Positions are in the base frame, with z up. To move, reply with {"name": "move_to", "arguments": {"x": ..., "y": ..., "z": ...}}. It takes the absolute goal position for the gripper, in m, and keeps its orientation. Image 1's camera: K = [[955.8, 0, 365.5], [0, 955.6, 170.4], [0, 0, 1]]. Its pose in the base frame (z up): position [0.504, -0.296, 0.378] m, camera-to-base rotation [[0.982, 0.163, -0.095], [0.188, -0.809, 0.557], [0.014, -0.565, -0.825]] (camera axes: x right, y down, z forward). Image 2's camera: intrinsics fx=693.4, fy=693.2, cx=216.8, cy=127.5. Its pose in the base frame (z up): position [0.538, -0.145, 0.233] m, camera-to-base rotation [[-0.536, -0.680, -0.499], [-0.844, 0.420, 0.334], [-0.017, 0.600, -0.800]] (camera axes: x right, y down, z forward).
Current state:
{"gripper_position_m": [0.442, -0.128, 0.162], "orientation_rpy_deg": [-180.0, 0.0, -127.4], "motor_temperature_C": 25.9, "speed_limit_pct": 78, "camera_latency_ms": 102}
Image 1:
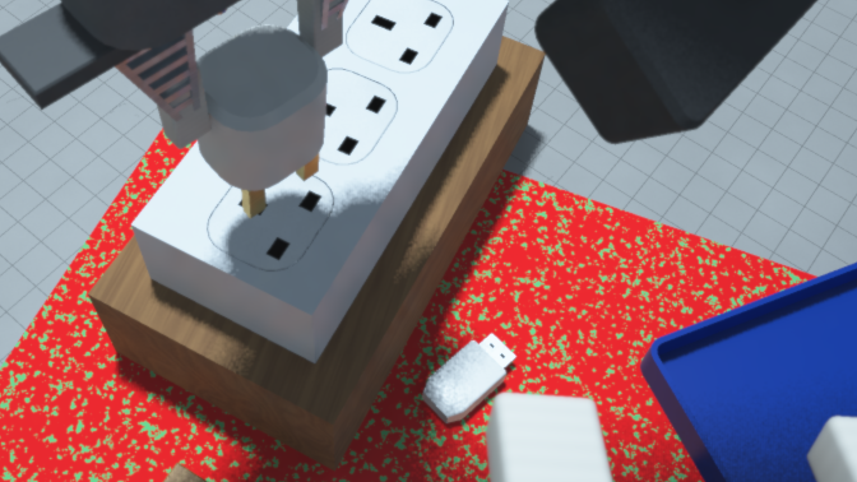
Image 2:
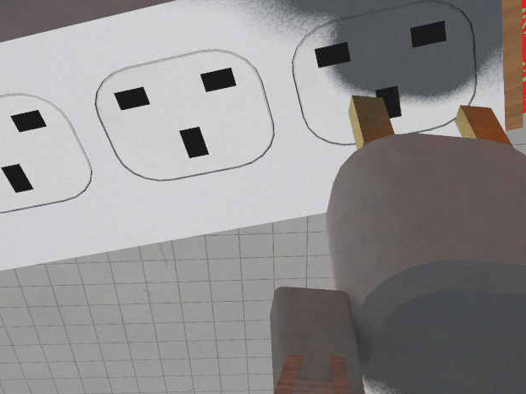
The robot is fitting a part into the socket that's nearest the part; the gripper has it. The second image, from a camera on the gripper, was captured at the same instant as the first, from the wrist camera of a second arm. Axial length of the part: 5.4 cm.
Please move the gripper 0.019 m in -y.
{"name": "move_to", "arguments": {"x": 0.442, "y": -0.147, "z": 0.162}}
